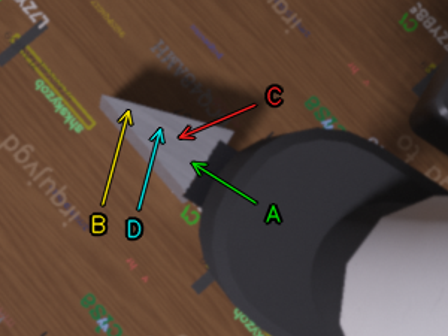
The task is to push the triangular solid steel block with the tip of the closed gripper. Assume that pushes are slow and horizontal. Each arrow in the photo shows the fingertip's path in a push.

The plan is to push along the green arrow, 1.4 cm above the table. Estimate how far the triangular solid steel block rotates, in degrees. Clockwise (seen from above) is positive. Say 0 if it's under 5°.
0
